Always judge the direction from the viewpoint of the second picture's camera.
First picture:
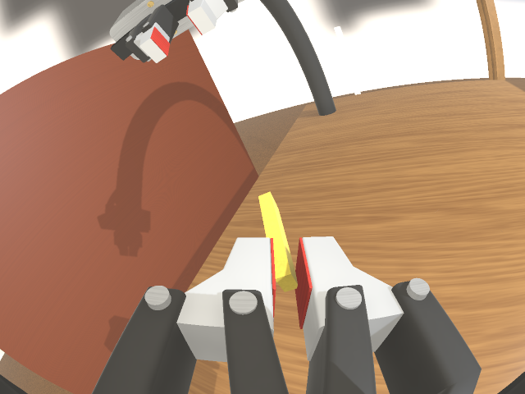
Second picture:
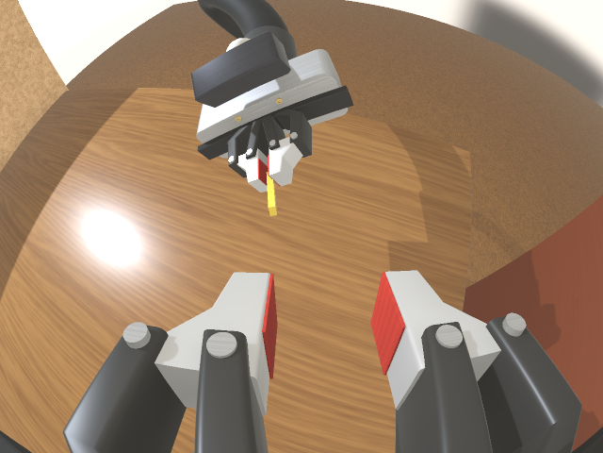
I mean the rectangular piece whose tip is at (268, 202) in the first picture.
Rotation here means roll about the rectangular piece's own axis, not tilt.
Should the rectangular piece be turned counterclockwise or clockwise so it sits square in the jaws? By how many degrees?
counterclockwise, 21 deg

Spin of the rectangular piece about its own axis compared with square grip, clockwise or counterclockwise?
clockwise
